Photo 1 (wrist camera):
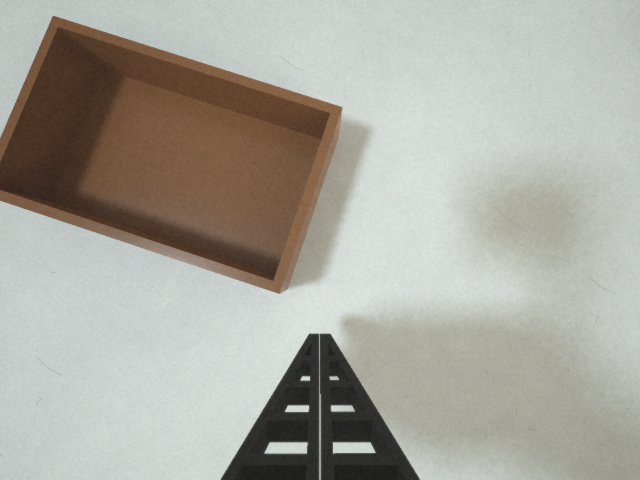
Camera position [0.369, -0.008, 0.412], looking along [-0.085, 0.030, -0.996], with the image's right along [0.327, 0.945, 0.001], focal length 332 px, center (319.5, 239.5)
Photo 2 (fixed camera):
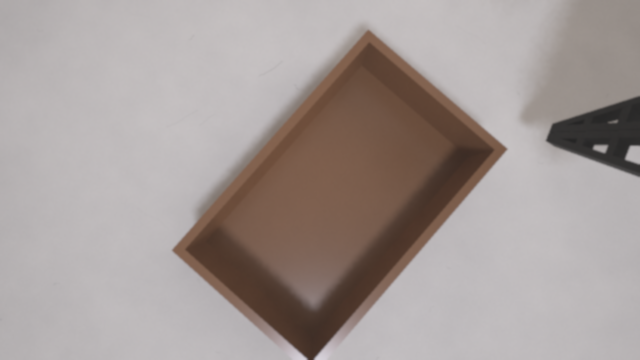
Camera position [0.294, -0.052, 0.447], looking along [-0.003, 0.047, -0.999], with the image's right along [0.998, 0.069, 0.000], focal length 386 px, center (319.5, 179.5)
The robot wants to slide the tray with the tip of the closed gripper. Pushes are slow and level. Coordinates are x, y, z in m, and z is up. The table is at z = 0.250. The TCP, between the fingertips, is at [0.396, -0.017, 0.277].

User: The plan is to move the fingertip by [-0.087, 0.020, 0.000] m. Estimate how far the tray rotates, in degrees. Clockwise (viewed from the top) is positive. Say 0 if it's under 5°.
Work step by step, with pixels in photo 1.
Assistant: The push goes from [319, 340] to [297, 125].
In photo 1, it goes mostly up.
The center of mass is at [183, 166]. Projected to the push's height, it's at [168, 154].
The push's line passes right of the center of mass.
Pushing up, right of the center of mass, turns it counterclockwise.
Answer: -17
